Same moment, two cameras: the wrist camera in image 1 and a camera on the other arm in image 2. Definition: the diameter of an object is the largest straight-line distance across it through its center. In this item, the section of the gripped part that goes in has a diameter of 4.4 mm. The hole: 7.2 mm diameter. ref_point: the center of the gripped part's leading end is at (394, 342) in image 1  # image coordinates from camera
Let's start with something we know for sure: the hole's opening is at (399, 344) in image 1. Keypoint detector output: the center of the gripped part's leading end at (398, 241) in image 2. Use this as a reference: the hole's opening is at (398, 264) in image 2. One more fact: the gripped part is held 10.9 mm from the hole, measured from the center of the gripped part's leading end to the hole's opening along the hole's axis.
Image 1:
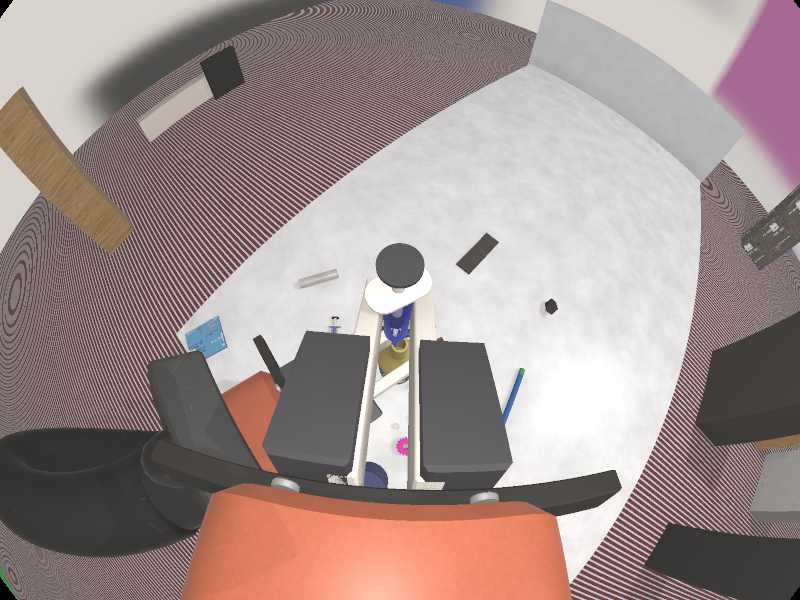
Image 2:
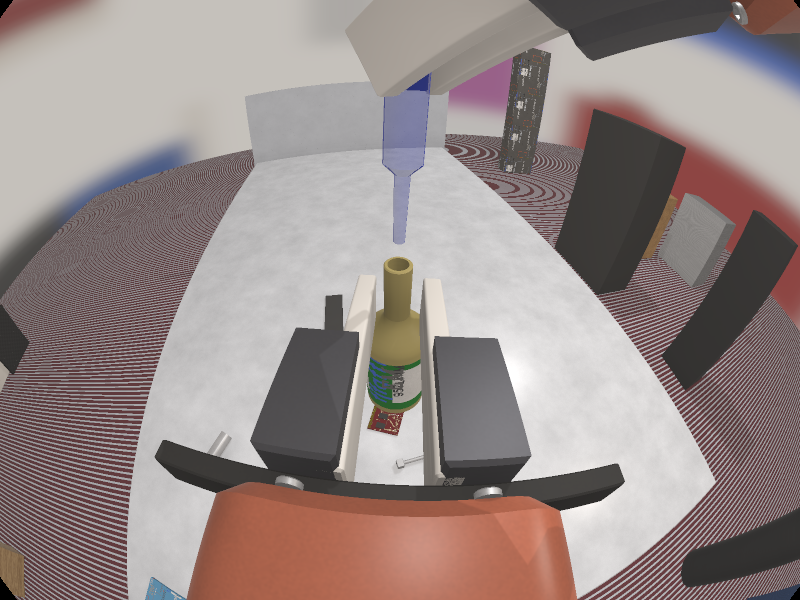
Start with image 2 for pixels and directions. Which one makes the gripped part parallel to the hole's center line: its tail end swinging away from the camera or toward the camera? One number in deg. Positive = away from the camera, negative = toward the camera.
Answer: 1
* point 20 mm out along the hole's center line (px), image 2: (400, 208)
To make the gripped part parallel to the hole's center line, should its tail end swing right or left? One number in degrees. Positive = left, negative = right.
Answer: 1
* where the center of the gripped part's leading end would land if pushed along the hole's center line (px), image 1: (394, 347)
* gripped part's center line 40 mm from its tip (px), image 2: (406, 102)
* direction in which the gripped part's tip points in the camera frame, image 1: [-0.04, 0.37, 0.93]
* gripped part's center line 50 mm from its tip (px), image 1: (396, 311)
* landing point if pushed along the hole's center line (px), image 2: (398, 270)
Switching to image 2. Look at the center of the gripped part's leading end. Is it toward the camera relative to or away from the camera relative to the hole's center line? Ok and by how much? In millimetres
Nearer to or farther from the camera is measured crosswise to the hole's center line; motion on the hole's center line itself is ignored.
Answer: toward, 3.6 mm
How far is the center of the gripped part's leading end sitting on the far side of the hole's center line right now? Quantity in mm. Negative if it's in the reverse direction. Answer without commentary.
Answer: -3.6
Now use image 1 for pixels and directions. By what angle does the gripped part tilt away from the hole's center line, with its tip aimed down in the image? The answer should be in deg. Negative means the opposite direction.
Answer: -1
